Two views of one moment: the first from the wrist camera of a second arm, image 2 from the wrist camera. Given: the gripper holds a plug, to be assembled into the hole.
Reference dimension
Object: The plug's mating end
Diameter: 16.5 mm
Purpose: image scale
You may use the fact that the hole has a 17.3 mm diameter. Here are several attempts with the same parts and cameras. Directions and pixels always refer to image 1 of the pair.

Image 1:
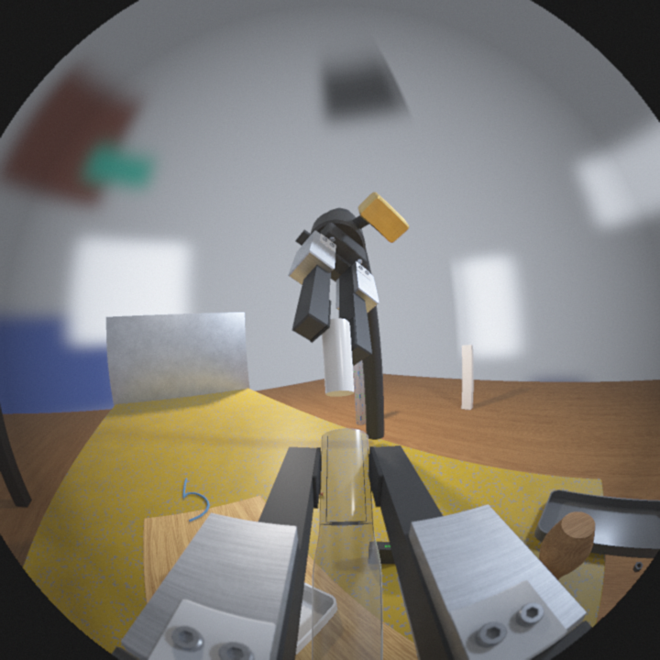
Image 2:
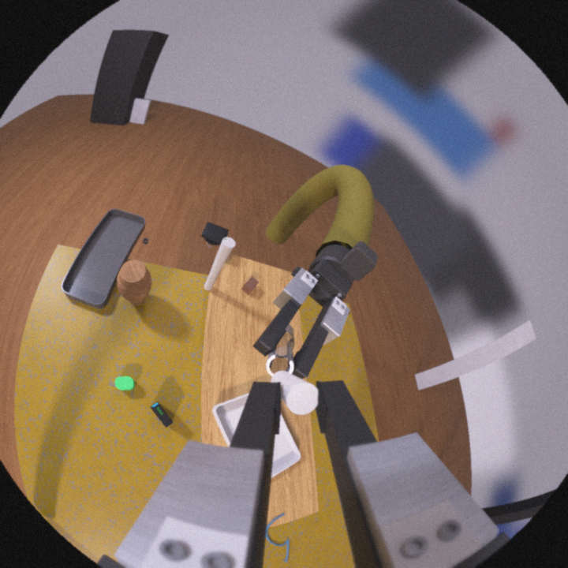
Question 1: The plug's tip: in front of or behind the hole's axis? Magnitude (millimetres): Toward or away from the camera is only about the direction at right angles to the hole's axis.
2 mm in front
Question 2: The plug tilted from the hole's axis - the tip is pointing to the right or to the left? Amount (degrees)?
3° right
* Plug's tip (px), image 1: [339, 393]
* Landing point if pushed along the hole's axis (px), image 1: [340, 436]

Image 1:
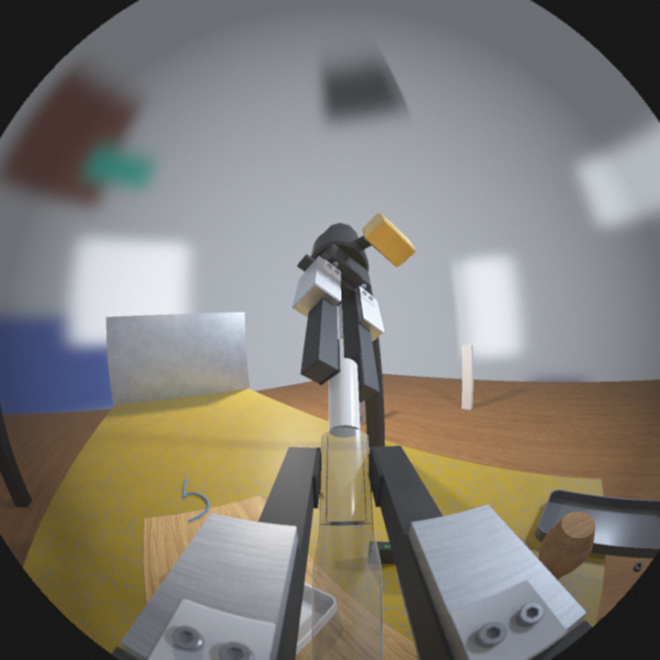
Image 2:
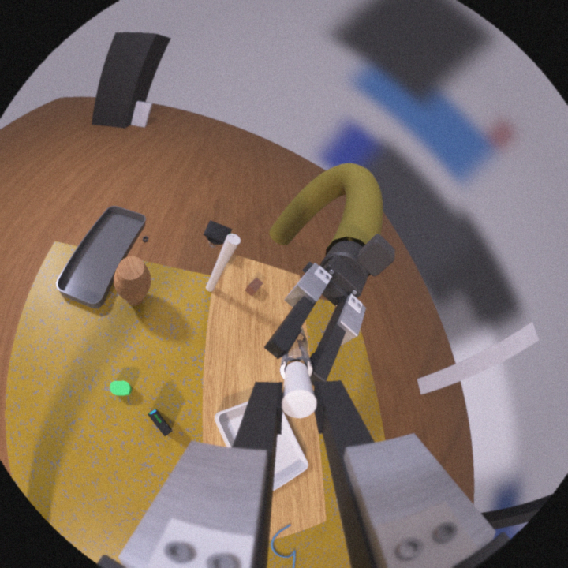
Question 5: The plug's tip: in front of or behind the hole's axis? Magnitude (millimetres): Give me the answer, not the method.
0 mm
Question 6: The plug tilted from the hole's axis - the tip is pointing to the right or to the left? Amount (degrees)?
0°
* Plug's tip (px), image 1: [344, 431]
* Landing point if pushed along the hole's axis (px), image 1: [344, 437]

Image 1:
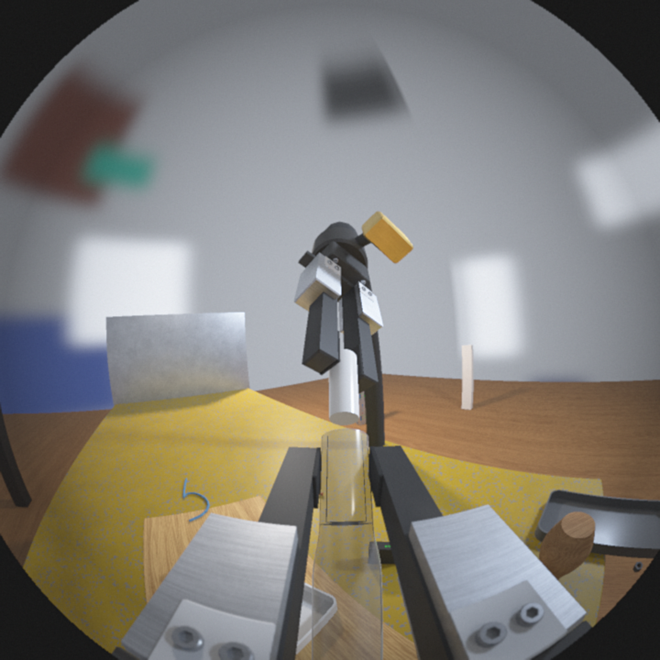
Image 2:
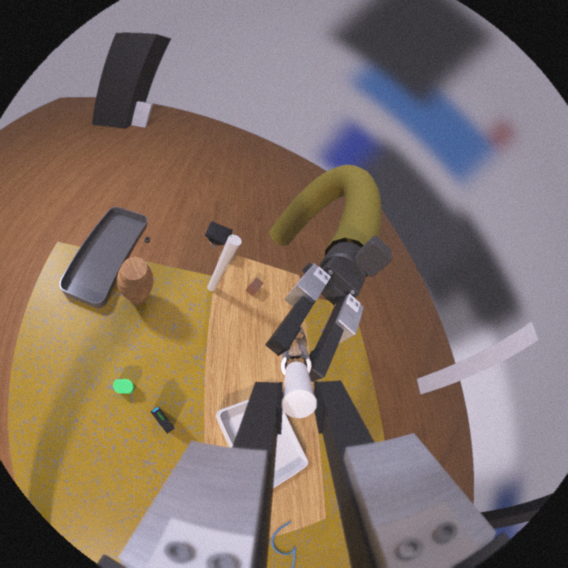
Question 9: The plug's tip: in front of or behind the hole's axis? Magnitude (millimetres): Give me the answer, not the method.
0 mm
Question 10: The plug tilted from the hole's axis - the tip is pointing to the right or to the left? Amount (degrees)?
0°
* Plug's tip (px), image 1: [344, 418]
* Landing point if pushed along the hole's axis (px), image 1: [344, 437]
